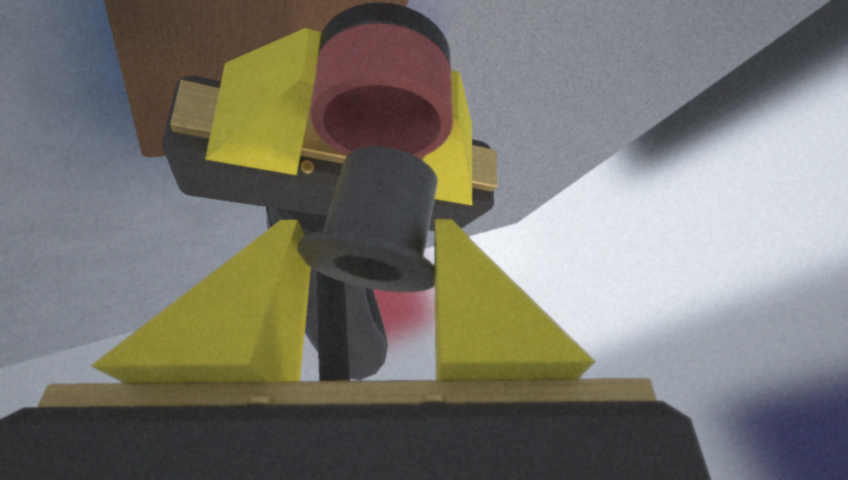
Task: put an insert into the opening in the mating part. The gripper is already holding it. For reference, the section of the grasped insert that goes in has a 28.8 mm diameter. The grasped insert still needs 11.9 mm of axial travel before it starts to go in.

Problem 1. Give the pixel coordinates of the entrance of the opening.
[382, 125]
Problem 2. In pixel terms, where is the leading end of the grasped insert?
[391, 174]
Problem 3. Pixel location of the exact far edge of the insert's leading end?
[389, 196]
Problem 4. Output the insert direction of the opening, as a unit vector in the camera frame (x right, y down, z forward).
[-0.01, -0.92, 0.40]
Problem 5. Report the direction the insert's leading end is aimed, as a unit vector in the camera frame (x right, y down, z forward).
[0.17, -0.90, 0.40]
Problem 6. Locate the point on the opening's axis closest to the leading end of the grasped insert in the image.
[381, 160]
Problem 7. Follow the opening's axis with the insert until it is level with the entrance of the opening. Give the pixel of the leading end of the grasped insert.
[391, 141]
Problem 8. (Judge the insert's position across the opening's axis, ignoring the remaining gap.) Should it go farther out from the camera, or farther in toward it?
Farther in toward the camera, 7.9 mm.
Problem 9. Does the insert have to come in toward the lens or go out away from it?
in
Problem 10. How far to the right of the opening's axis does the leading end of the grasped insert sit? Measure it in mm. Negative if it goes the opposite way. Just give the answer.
3.0
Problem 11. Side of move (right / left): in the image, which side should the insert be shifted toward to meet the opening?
Left
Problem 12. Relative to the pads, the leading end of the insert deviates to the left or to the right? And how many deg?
10.6° right
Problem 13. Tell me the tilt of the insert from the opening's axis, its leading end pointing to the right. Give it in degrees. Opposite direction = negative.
10.6
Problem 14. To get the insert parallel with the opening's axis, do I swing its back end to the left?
No
